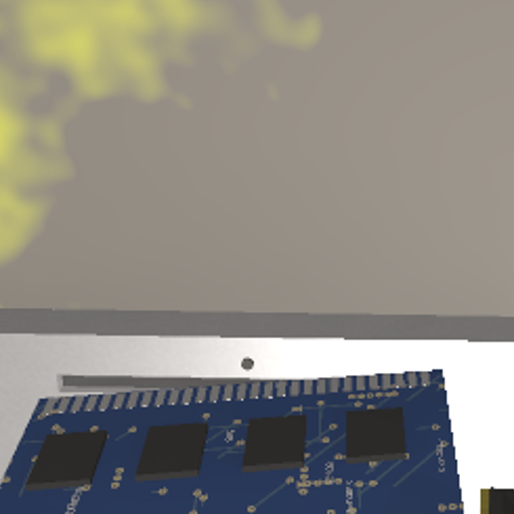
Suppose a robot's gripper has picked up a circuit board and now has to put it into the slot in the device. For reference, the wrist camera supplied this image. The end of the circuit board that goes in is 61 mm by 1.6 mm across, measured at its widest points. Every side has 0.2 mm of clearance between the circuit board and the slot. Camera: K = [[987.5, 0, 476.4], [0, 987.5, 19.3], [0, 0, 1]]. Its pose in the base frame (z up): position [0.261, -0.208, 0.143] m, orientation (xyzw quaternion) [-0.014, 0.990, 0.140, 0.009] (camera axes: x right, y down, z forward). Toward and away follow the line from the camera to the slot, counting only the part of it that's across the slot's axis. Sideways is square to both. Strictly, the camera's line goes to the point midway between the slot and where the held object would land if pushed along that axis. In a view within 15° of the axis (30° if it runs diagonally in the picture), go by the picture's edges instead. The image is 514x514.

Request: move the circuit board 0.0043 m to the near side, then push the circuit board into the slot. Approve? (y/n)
No. That move goes the wrong way. Tilt the circuit board's back end 8° left and 3° to the far side, pivoting on its leading end. Move the circuit board 0.0043 m to the far side. Then slide it straight in.

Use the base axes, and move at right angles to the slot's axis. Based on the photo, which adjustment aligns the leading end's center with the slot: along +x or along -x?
+x

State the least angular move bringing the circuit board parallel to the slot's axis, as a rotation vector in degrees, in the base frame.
[0, 8, 0]

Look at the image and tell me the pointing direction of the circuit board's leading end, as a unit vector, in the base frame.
[0.15, 0.01, -0.99]

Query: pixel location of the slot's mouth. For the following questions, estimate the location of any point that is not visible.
(249, 386)

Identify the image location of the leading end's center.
(246, 387)

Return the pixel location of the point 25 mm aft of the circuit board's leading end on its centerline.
(227, 507)

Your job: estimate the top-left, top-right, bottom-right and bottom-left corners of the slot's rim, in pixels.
(64, 378), (435, 384), (435, 395), (65, 388)

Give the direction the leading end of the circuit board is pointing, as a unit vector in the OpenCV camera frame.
[-0.12, -0.27, 0.95]

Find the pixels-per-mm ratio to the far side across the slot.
5.3

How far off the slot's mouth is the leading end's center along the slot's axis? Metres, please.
0.0056 m

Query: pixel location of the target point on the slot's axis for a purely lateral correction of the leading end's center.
(240, 409)
